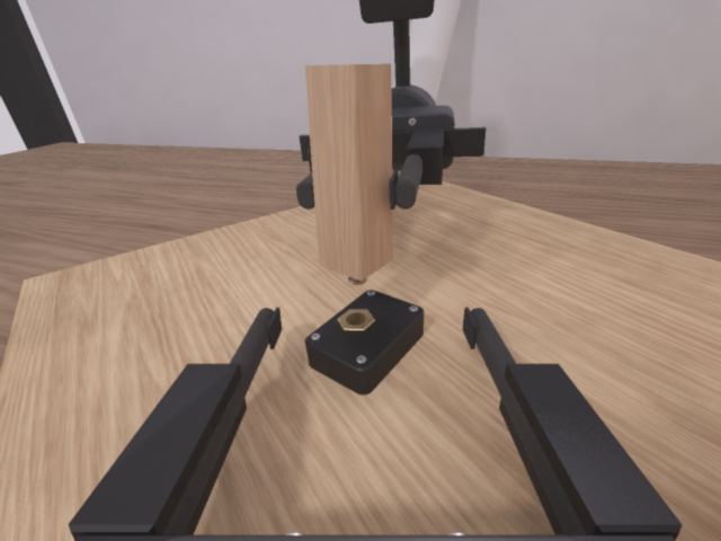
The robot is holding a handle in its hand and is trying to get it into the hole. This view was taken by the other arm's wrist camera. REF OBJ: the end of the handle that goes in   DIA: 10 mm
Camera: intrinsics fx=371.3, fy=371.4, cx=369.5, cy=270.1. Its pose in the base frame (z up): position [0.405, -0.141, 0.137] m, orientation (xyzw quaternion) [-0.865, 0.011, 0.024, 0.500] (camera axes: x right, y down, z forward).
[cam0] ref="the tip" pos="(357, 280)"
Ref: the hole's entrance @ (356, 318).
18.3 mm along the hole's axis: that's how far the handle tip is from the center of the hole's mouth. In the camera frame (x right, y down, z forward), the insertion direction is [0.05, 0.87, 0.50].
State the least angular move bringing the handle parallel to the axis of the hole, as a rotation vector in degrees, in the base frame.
[1, -2, 0]

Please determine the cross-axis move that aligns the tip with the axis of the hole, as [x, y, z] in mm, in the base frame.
[-1.6, -8.4, 0.0]

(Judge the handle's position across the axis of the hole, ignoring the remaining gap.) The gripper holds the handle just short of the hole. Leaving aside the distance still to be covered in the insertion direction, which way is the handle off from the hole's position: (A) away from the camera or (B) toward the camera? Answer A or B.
A

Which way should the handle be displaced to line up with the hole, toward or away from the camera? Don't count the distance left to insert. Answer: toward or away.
toward

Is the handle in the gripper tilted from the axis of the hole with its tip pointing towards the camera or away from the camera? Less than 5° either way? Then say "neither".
neither

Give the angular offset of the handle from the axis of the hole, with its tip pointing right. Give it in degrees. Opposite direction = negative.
-2

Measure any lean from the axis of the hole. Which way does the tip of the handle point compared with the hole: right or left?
Left

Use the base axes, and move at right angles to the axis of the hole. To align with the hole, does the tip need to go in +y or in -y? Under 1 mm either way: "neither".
-y

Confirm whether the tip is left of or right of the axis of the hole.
Right

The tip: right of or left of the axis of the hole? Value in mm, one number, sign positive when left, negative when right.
-2.3

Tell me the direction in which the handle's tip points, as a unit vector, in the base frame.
[-0.03, -0.02, -1.00]
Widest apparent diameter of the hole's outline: 21 px
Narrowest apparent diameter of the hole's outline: 12 px
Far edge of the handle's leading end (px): (357, 276)
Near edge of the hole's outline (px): (356, 325)
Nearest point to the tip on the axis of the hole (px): (353, 289)
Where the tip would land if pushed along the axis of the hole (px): (359, 309)
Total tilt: 2°
